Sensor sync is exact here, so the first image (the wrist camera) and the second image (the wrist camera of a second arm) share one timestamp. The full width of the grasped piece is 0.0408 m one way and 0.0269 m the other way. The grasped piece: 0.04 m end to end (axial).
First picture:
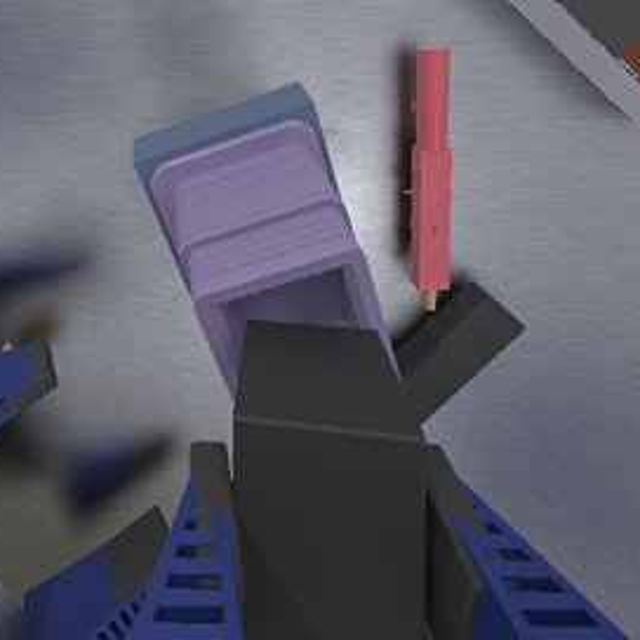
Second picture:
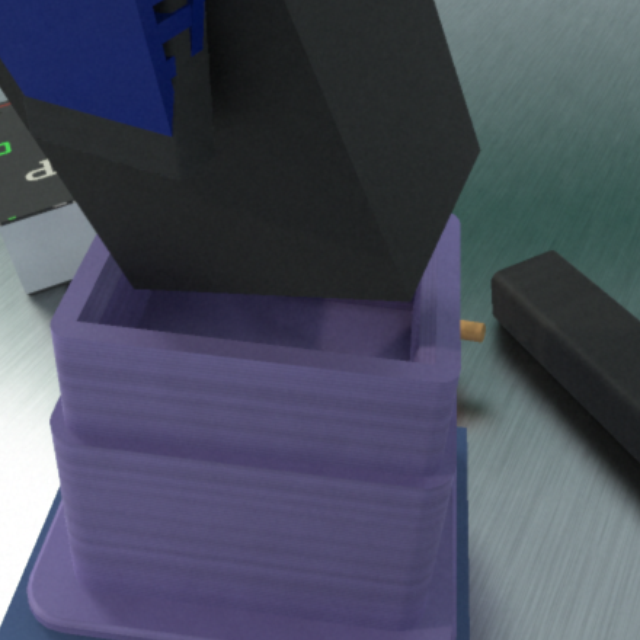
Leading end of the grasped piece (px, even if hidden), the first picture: (309, 418)
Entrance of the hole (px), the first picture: (306, 362)
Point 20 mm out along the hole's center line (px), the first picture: (333, 442)
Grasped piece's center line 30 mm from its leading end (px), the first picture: (320, 520)
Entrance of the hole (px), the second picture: (273, 267)
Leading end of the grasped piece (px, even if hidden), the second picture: (305, 224)
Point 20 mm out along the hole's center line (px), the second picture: (277, 142)
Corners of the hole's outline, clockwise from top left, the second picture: (151, 196), (425, 227), (419, 352), (96, 313)
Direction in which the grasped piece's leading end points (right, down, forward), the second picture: [0.35, 0.71, 0.61]
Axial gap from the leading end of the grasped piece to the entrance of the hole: 10.2 mm
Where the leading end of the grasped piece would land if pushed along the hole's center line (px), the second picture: (301, 285)
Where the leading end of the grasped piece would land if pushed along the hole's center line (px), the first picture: (297, 380)

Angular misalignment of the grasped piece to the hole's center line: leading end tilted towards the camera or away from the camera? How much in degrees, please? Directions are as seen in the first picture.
Away, 23°

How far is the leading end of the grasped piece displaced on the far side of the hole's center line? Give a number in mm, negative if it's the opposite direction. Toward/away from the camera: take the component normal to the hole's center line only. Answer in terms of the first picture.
4.5

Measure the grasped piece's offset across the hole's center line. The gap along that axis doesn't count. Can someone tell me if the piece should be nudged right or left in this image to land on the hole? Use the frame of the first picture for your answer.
It should be nudged right.

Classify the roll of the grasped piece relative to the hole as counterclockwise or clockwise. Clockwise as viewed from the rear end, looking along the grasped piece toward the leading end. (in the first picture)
Clockwise

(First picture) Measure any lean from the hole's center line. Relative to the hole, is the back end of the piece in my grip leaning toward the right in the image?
No
